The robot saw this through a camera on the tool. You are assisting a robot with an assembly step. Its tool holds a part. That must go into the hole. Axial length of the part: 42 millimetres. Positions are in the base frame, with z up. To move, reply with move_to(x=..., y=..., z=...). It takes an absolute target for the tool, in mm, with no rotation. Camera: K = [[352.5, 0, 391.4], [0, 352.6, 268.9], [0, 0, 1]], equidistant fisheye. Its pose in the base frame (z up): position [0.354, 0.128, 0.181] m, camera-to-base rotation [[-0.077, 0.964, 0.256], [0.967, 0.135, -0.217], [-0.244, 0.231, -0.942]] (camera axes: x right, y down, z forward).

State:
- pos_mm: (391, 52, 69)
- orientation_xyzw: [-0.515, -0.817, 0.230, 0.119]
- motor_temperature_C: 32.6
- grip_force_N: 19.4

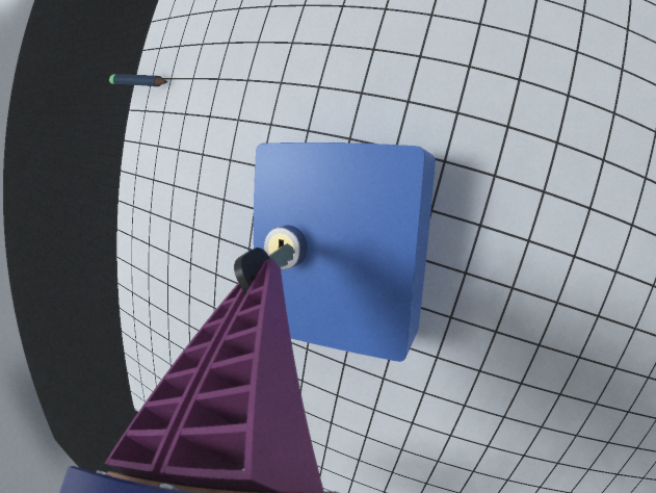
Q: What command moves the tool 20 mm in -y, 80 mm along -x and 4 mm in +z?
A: move_to(x=311, y=32, z=73)
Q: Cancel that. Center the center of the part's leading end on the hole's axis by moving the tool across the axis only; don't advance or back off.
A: move_to(x=392, y=44, z=69)
